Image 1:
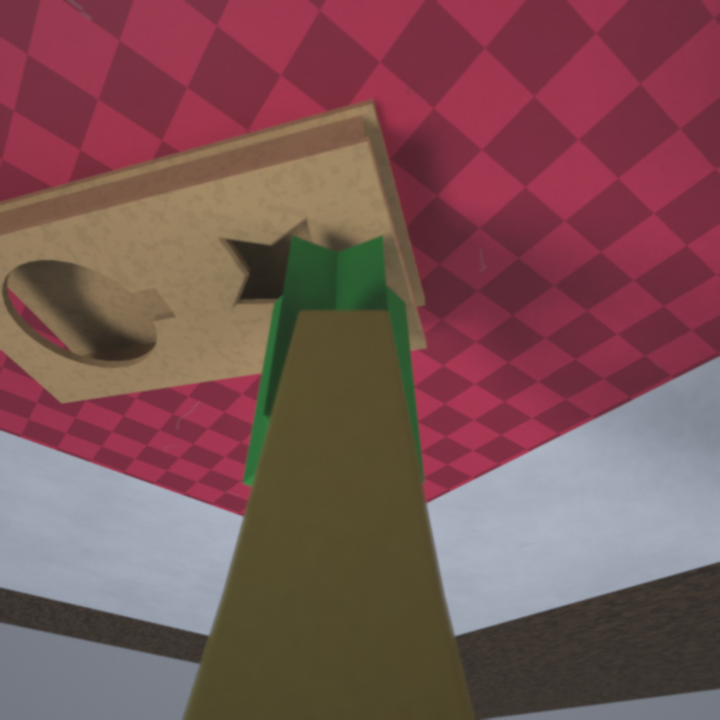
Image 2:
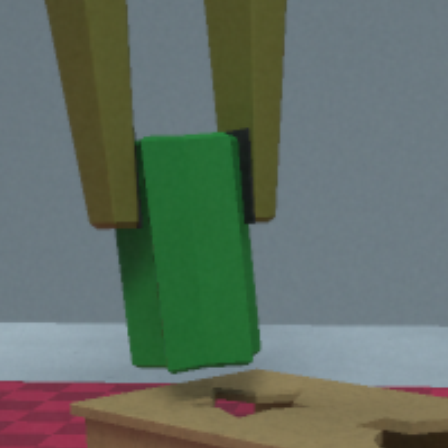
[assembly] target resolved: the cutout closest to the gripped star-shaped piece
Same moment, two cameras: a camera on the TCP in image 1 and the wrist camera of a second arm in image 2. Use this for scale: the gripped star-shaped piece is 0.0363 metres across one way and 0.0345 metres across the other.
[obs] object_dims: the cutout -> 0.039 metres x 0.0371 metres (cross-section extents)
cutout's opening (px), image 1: [287, 279]
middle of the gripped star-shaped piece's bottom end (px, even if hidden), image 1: [339, 282]
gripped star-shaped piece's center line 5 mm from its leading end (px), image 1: [338, 294]
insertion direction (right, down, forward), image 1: [0.06, -0.74, 0.67]
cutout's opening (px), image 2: [250, 400]
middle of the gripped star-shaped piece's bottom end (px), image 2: [201, 363]
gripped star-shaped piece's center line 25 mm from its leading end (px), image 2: [191, 271]
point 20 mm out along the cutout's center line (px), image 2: [249, 325]
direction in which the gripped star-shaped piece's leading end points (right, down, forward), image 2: [0.07, 0.97, 0.24]
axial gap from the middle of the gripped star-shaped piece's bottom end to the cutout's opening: 8.2 mm
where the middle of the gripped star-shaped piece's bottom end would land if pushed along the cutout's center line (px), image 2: [202, 393]
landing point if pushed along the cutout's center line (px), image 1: [341, 264]

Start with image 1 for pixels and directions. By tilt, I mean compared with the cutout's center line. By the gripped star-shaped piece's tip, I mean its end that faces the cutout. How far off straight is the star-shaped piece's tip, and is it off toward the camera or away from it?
4°, away from the camera

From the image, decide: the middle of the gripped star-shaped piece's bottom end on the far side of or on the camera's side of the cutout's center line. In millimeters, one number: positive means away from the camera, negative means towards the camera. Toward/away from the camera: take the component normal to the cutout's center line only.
-9.3

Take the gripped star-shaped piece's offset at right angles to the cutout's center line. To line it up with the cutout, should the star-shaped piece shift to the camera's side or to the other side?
the other side

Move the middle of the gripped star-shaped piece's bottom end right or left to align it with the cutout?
left

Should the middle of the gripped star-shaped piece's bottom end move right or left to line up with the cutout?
left

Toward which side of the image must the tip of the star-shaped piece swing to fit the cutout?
Right

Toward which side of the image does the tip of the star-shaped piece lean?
Left

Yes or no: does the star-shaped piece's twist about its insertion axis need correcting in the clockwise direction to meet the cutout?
No

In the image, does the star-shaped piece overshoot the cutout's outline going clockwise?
Yes.

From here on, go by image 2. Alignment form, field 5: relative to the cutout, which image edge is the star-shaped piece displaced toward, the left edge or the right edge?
Left edge

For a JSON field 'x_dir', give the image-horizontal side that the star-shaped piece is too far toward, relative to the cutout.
left
